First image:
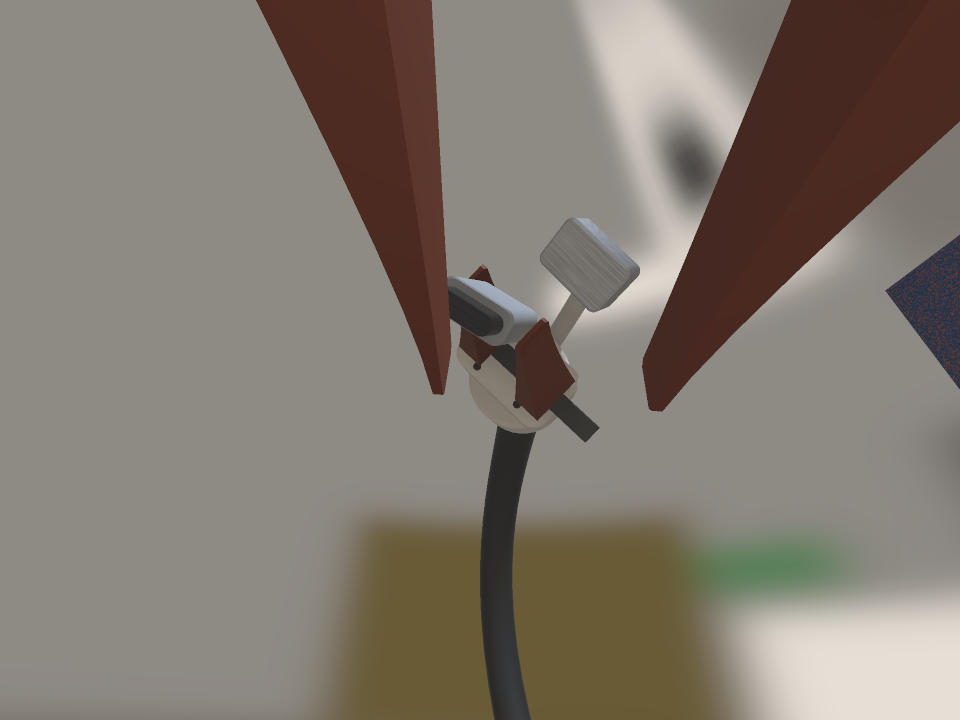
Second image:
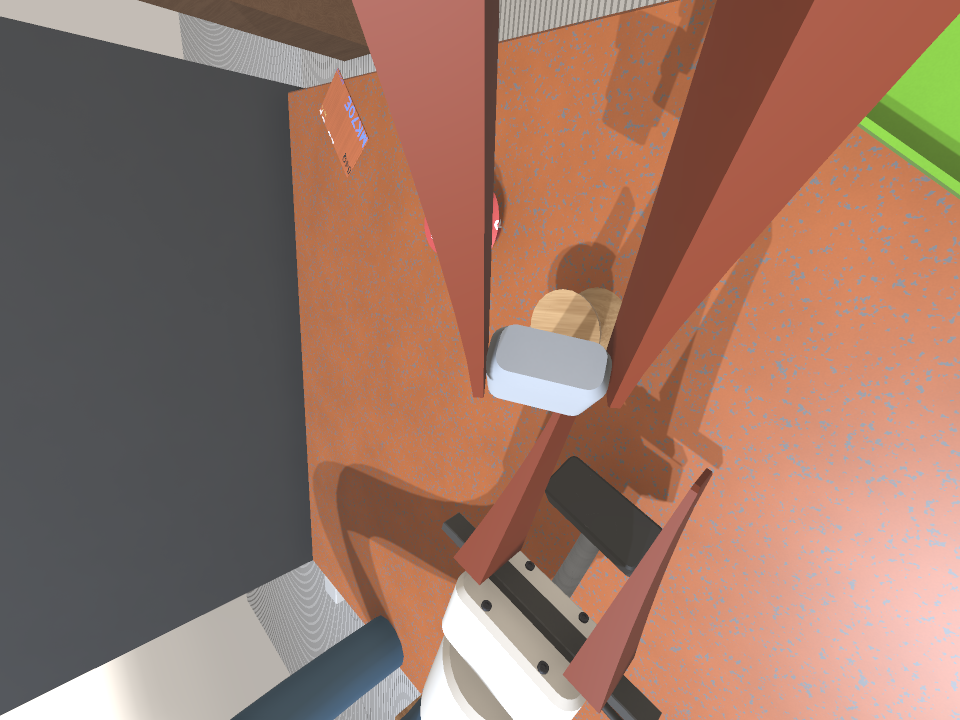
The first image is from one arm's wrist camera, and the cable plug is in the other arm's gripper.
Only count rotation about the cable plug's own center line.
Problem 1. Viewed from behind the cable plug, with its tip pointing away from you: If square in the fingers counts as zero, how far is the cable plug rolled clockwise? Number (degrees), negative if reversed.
10
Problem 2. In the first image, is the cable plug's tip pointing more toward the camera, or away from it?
Toward
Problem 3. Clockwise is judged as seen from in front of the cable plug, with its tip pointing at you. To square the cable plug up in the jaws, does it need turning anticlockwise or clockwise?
Clockwise
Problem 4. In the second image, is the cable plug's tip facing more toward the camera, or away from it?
Away
